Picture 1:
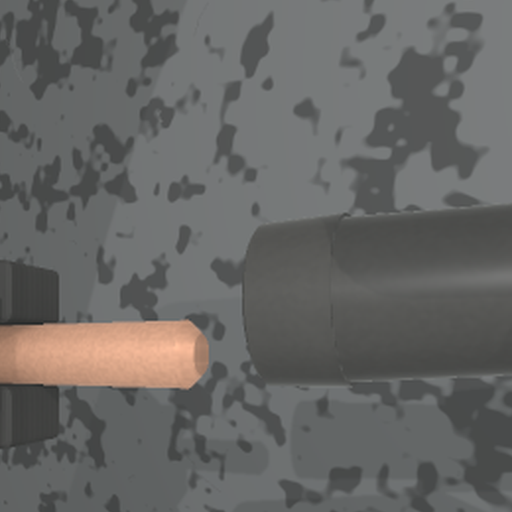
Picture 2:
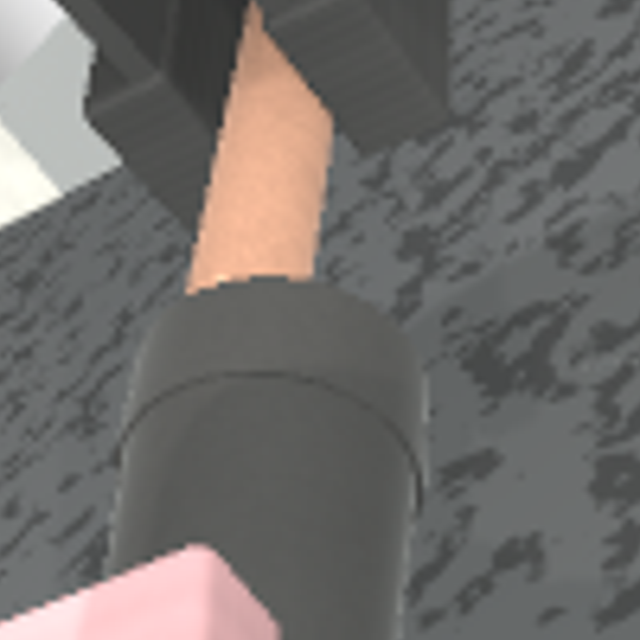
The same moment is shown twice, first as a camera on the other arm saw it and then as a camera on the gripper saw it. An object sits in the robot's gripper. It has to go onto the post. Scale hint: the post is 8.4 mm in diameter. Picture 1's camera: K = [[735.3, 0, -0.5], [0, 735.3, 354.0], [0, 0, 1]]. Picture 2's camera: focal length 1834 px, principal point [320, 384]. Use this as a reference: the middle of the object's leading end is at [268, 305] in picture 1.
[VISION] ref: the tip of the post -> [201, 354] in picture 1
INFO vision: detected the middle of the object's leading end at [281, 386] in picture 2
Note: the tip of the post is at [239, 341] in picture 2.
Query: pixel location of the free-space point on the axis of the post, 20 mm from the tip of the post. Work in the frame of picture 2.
[197, 569]
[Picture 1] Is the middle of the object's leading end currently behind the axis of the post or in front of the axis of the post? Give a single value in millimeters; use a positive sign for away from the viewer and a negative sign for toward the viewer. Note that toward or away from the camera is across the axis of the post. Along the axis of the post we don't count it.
-1.5
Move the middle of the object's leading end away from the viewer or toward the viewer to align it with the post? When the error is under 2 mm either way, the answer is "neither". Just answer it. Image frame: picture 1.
neither
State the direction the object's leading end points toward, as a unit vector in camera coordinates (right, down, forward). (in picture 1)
[-0.80, 0.02, 0.60]
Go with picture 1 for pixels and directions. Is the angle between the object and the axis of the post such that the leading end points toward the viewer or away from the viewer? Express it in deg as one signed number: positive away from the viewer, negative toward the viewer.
1
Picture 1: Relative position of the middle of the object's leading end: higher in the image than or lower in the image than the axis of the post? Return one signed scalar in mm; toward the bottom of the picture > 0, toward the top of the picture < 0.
-5.6
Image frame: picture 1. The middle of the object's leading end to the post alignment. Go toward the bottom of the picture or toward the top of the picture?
Down
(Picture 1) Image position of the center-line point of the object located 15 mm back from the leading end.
[421, 295]
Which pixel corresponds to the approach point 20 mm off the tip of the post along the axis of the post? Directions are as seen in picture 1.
[386, 354]
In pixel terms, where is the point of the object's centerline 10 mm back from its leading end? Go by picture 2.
[265, 503]
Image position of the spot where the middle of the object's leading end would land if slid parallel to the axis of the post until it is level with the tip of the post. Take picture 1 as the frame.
[196, 307]
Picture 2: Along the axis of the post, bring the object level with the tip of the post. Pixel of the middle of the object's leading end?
[295, 296]
